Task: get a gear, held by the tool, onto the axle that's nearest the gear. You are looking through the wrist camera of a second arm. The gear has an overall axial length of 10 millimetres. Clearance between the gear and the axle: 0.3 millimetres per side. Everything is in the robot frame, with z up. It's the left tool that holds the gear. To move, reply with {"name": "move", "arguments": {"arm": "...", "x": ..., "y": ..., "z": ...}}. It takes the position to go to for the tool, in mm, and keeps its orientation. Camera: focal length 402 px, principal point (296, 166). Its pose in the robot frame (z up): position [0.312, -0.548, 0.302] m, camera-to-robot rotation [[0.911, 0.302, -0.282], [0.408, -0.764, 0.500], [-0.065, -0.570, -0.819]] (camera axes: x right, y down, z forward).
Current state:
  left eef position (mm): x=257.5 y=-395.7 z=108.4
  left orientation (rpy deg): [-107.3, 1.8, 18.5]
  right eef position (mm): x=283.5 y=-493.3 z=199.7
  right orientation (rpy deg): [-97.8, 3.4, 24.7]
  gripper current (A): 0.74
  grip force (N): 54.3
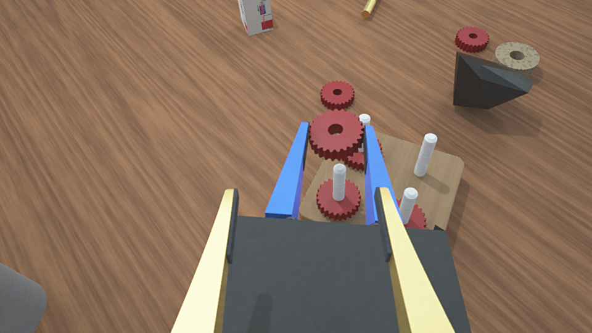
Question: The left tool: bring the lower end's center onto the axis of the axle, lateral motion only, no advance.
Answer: {"name": "move", "arguments": {"arm": "left", "x": 260.2, "y": -395.2, "z": 108.4}}
